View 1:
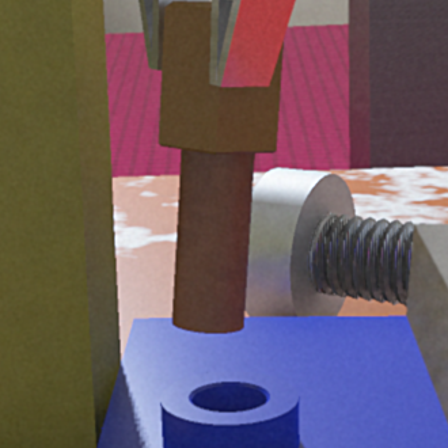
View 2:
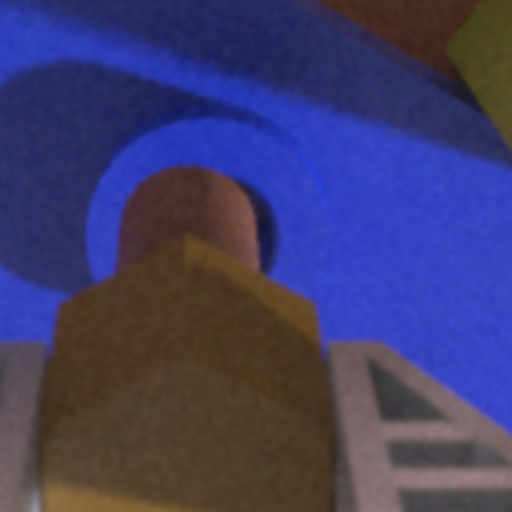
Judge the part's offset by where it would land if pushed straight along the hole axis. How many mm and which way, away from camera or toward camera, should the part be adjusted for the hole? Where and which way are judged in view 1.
3.2 mm away from the camera.
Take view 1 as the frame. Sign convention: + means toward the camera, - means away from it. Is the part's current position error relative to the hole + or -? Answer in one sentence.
The error is +.
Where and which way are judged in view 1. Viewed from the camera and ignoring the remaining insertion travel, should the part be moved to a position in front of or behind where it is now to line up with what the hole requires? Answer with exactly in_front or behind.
behind
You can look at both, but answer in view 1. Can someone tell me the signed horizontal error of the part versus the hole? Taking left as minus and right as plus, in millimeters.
-3.3 mm
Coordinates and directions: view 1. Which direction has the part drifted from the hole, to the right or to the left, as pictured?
It has drifted to the left.
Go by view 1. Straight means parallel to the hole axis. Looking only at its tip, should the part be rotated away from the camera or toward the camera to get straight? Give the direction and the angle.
Away from the camera, 5°
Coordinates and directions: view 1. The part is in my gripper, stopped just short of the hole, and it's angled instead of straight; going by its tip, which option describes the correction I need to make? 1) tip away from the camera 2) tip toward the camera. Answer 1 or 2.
1
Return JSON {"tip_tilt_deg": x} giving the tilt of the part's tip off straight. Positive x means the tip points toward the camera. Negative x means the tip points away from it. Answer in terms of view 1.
{"tip_tilt_deg": 5}
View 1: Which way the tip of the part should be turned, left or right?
It should be turned to the right.
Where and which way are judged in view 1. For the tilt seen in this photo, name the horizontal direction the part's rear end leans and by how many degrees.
Right, 5°
